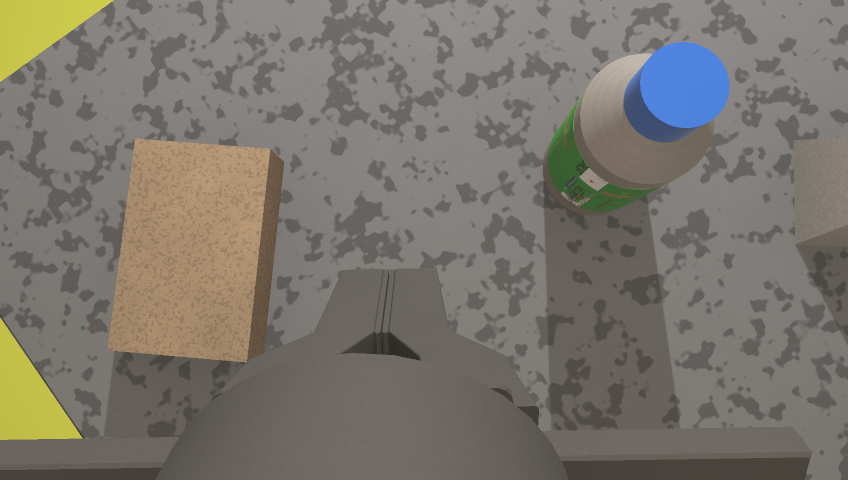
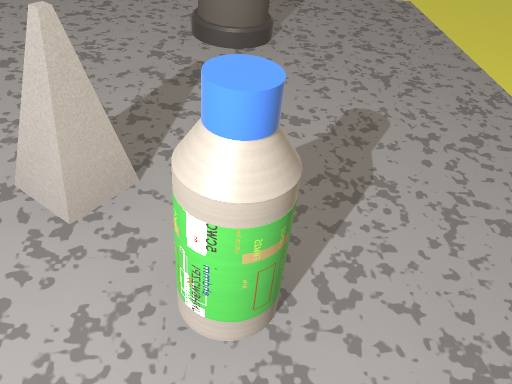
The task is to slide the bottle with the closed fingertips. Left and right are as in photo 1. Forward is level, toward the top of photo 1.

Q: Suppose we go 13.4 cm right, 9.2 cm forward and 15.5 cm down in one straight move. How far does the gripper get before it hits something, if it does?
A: About 11.8 cm
